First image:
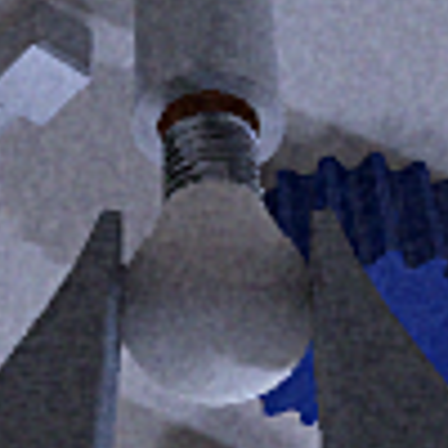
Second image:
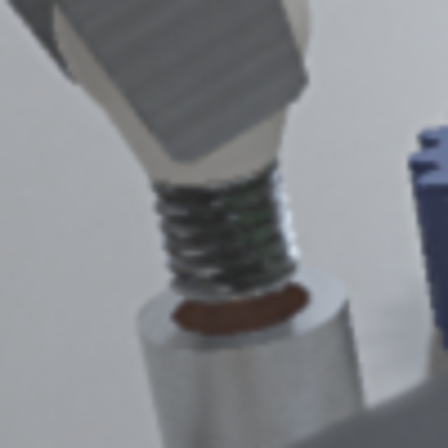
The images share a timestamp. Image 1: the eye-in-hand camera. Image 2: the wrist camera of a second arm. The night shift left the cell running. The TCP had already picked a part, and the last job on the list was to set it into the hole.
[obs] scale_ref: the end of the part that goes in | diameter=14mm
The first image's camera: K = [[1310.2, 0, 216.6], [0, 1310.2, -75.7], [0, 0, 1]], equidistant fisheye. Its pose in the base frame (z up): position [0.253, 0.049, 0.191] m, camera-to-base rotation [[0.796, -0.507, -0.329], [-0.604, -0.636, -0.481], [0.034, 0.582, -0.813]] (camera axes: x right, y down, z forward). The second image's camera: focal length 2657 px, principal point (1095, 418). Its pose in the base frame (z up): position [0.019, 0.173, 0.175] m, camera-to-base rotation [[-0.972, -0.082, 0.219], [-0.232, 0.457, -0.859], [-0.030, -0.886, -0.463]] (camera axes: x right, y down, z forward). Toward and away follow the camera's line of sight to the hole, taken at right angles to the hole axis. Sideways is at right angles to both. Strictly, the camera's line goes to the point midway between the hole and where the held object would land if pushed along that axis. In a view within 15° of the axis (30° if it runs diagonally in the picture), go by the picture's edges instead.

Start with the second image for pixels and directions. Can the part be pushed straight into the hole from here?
Yes. It's lined up and straight, so guide it straight in.
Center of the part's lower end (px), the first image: (209, 143)
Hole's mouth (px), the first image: (208, 127)
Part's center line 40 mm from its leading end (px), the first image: (219, 372)
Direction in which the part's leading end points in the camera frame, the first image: [-0.03, -0.58, 0.81]
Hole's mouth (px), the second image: (242, 306)
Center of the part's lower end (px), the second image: (235, 278)
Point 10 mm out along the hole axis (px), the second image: (225, 221)
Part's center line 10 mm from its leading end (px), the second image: (218, 192)
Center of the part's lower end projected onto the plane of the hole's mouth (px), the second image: (241, 305)
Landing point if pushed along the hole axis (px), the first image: (209, 127)
